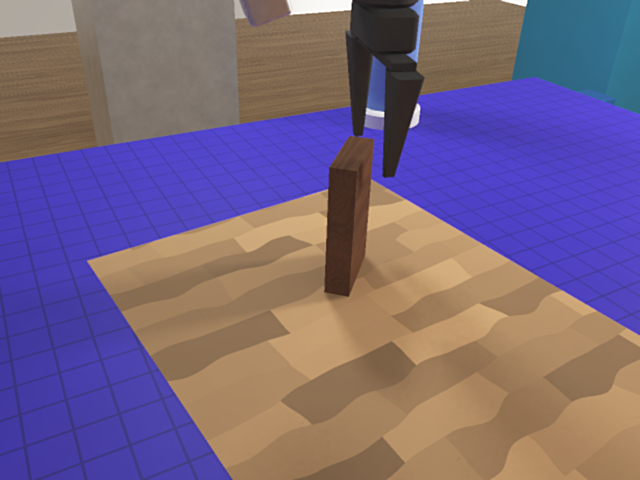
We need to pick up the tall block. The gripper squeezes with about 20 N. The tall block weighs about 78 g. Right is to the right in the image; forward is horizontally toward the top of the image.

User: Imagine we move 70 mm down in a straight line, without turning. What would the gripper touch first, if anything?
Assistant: The tall block
